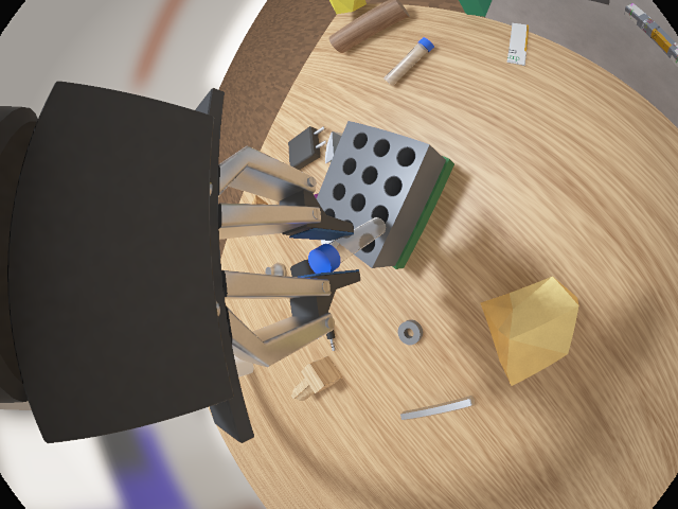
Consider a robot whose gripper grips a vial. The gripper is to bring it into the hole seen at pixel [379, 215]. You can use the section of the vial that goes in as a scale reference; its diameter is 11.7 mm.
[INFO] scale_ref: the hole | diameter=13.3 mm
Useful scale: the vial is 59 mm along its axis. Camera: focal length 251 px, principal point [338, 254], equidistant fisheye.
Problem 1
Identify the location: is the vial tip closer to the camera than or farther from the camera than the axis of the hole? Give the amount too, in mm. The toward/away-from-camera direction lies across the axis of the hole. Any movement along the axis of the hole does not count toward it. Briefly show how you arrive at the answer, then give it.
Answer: Leading end at [378, 225], hole at [379, 215]
Gap along the axis ≈ 3.7 mm
Pushed straight in, it lands at [381, 226]
Its miss has a component of 3.6 px closer to the camera
Scale that way ≈ 1.26 px/mm
Offset = 3.6 / 1.26 = 2.9 mm
Answer: 2.9 mm closer
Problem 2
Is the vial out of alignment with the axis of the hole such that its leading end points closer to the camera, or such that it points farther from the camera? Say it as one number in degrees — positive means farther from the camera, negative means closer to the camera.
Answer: 7
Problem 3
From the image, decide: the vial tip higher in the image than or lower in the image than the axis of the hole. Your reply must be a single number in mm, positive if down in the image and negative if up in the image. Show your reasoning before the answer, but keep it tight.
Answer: Leading end at [378, 225], hole at [379, 215]
Gap along the axis ≈ 3.7 mm
Pushed straight in, it lands at [381, 226]
Its miss has a component of 10.5 px down in the image
Scale that way ≈ 1.5 px/mm
Offset = 10.5 / 1.5 = 7.0 mm
Answer: 7.0
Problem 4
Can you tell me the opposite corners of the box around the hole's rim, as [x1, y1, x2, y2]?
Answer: [371, 205, 388, 225]
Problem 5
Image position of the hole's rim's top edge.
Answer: [381, 205]
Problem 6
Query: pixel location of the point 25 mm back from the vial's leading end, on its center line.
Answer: [358, 238]
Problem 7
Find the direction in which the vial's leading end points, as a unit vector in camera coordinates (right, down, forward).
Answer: [0.59, -0.38, 0.71]
